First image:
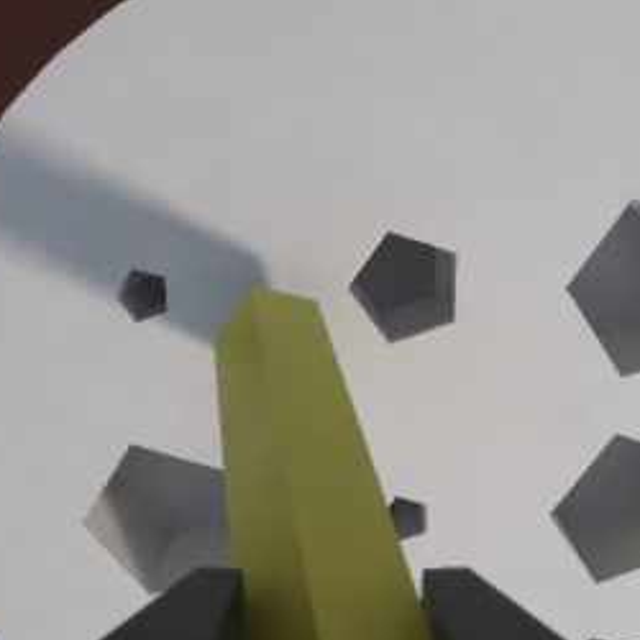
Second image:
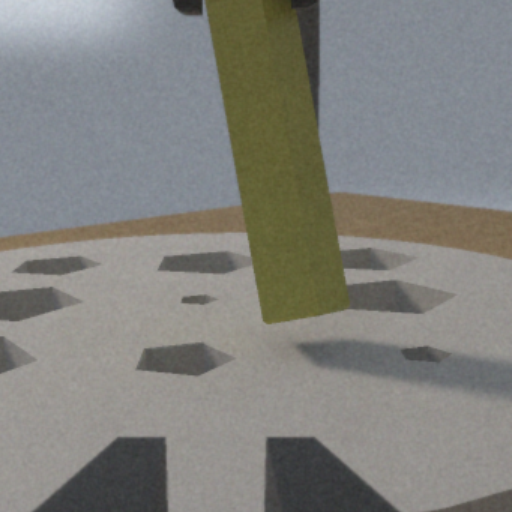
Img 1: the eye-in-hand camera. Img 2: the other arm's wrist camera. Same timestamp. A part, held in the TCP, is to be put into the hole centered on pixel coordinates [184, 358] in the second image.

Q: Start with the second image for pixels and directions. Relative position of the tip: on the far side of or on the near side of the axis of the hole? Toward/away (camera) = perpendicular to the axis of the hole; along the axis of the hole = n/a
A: far side
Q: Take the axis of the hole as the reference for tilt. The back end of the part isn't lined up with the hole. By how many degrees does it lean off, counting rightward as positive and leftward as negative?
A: -9°
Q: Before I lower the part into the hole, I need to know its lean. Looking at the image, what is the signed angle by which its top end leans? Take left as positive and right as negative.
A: 9°
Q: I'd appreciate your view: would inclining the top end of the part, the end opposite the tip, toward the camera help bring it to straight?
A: Yes
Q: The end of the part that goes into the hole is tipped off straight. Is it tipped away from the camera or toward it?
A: toward
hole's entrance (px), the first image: [406, 287]
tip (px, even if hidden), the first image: [270, 331]
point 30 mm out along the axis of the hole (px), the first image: [418, 308]
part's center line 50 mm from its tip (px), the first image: [294, 443]
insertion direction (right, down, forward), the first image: [0.00, -0.35, 0.94]
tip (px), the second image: [302, 317]
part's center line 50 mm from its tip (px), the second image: [273, 157]
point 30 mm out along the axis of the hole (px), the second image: [180, 260]
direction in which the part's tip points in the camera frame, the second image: [0.18, 0.98, -0.02]
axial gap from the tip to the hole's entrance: 9.2 mm
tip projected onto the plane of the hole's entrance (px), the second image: [303, 346]
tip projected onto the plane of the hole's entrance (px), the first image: [272, 324]
